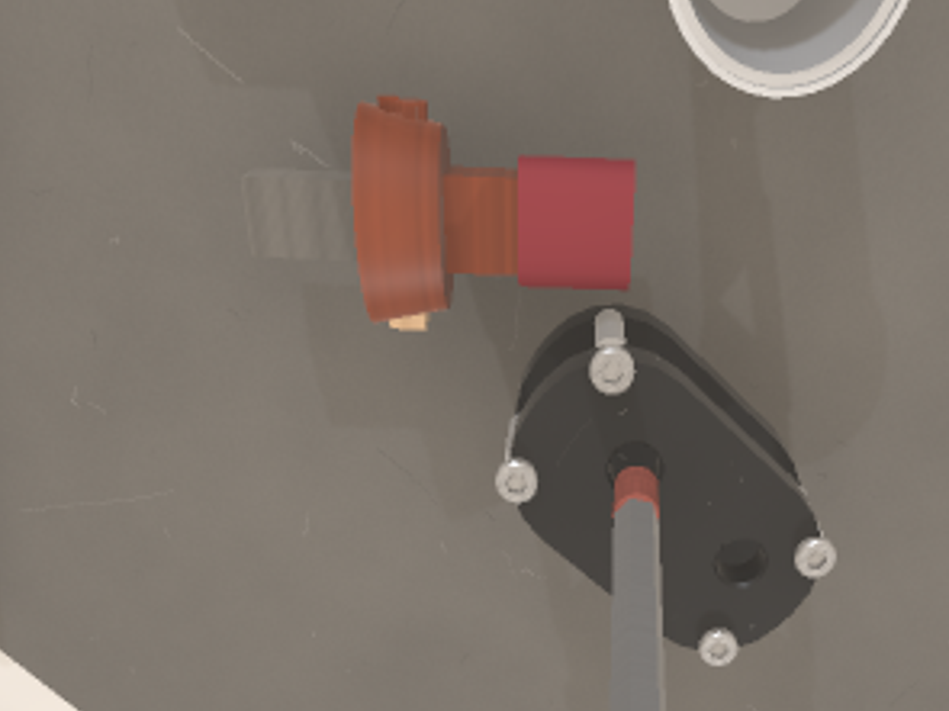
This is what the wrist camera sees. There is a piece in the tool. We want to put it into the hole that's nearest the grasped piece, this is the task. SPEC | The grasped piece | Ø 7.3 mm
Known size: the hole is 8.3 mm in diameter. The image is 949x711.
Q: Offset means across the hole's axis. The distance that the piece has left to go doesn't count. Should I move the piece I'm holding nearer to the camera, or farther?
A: I should move it nearer.

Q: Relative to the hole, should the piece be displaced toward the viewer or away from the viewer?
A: Toward the viewer

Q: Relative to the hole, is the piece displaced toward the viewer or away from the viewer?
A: Away from the viewer

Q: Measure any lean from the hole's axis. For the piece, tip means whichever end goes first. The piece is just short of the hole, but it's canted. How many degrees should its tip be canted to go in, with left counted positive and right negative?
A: +2°

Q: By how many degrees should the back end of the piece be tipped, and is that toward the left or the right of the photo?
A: 2°, toward the right.

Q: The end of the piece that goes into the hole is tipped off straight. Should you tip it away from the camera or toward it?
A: away

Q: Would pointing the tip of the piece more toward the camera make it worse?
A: Yes
